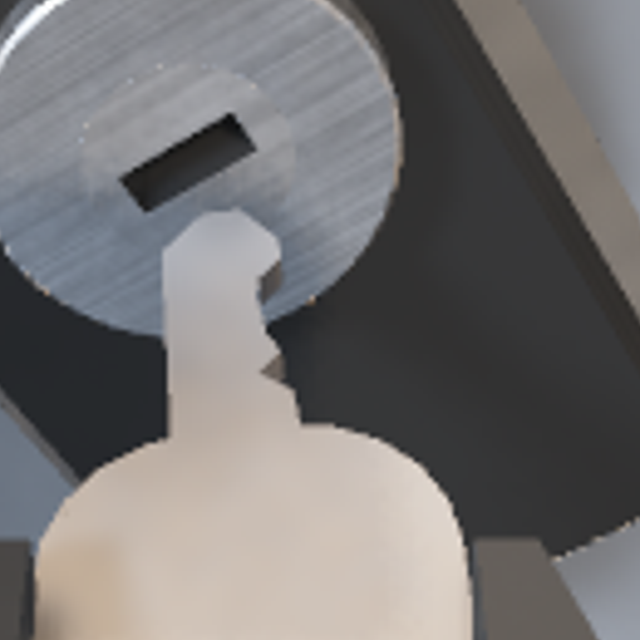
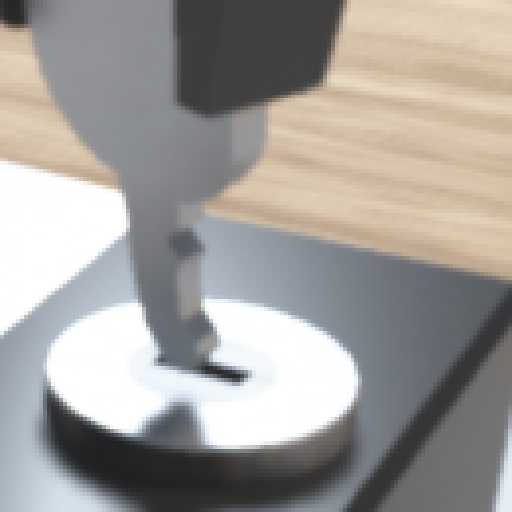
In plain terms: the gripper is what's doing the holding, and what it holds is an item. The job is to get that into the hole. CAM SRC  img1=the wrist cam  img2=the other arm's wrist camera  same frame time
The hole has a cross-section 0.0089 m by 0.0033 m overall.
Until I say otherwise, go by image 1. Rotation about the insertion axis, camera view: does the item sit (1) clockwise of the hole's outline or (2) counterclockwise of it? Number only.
1
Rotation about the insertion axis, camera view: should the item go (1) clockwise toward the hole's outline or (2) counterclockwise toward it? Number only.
2
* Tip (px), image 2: (187, 363)
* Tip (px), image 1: (223, 225)
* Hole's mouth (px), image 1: (187, 163)
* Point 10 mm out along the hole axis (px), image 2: (209, 266)
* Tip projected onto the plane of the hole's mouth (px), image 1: (221, 206)
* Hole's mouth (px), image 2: (201, 368)
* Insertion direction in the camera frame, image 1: [-0.05, -0.69, 0.72]
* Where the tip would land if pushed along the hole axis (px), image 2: (185, 387)
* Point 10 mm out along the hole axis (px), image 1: (192, 246)
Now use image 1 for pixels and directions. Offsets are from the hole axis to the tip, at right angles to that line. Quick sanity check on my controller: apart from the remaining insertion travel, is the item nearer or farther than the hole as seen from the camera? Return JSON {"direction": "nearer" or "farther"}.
{"direction": "farther"}
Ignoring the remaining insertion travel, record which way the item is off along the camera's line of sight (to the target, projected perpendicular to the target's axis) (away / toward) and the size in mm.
Away, 3.4 mm
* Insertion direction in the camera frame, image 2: [0.00, 0.84, 0.55]
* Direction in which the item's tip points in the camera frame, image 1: [-0.06, -0.84, 0.54]
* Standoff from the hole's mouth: 2.4 mm
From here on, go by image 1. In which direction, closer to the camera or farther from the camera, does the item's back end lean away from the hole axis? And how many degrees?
13° farther
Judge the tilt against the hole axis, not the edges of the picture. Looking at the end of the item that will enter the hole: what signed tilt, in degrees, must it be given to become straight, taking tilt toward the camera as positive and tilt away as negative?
-13°
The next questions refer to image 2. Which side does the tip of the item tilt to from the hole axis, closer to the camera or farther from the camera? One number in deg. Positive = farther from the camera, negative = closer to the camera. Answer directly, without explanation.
9
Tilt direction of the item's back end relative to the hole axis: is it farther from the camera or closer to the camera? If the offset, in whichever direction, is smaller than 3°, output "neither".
Closer
